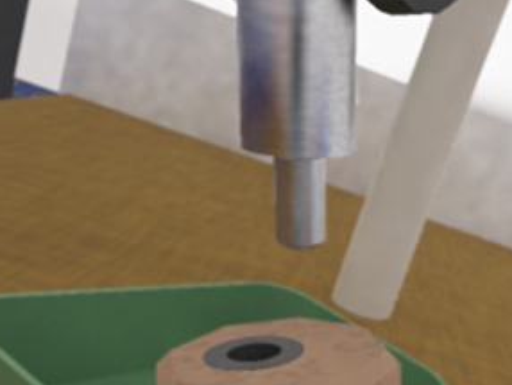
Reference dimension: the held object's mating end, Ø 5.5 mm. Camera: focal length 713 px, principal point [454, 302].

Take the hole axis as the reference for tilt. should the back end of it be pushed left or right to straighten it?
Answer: left
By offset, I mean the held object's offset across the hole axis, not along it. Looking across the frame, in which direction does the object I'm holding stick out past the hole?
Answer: To the right.
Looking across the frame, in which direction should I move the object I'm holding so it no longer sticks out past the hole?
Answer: To the left.
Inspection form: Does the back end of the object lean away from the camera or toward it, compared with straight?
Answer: The back end leans 6° toward the camera.
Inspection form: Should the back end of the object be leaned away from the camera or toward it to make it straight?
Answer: The back end should be leaned 6° away from the camera.
